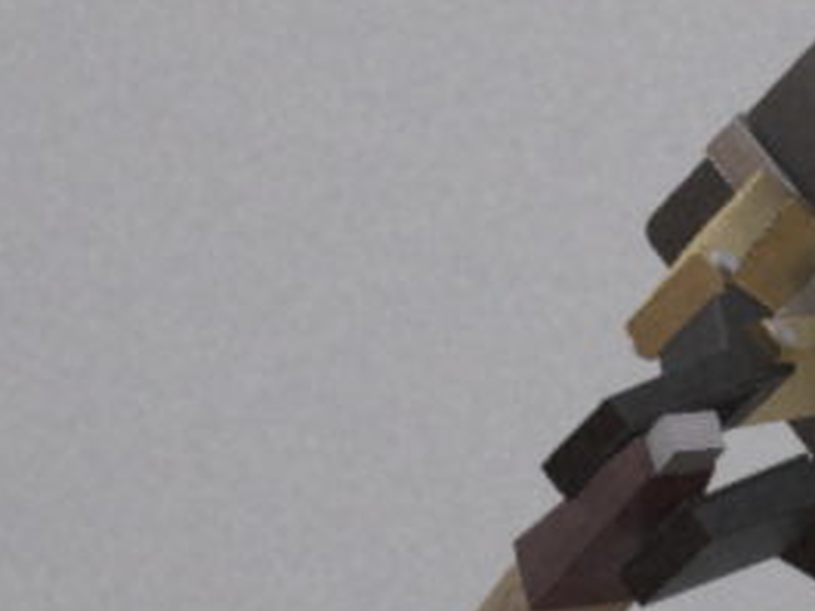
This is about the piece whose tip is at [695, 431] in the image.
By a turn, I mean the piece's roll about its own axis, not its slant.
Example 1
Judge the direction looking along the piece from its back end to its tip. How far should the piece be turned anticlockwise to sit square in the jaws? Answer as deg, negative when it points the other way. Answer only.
-22
